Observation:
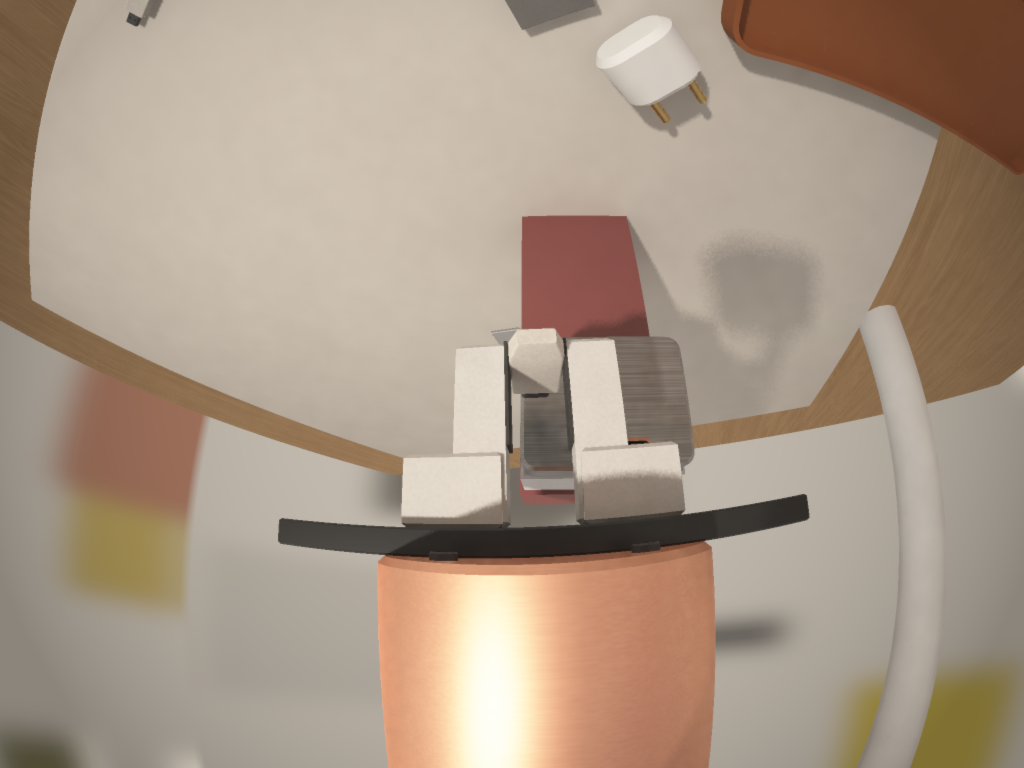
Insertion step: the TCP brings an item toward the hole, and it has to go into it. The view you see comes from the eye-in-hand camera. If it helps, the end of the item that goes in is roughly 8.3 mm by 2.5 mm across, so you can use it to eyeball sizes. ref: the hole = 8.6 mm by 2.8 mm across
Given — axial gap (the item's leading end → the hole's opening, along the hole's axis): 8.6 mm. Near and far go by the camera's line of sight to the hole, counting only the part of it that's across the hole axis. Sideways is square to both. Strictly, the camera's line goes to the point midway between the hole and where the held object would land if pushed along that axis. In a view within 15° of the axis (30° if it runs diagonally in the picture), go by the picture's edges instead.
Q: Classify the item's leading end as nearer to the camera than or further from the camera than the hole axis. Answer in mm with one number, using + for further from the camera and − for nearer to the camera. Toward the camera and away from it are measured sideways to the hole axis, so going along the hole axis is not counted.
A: 2.5
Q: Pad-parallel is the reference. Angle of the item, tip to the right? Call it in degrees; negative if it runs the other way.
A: -2.0
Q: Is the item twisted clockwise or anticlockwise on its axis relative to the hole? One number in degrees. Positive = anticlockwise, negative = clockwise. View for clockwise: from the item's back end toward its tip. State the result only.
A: 2.4
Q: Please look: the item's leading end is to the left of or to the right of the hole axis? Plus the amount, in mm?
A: 33.8 mm left
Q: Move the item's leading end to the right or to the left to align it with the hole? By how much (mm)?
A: 33.8 mm right
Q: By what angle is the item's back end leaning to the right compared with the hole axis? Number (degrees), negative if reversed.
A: 1.4
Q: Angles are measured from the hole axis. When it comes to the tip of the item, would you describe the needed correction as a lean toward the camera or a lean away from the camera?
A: Away
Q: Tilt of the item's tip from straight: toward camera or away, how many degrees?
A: Toward, 1.9°
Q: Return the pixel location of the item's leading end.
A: (535,394)
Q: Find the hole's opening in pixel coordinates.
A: (635,445)
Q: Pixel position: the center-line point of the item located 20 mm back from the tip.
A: (535,363)
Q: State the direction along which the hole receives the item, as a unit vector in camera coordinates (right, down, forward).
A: [0.08, 0.38, 0.92]
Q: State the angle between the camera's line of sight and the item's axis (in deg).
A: 22.3
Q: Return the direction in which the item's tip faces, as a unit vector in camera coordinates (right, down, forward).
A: [0.04, 0.40, 0.91]
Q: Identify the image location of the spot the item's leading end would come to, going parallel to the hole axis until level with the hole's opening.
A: (535,404)
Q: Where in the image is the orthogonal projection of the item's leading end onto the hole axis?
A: (642,438)
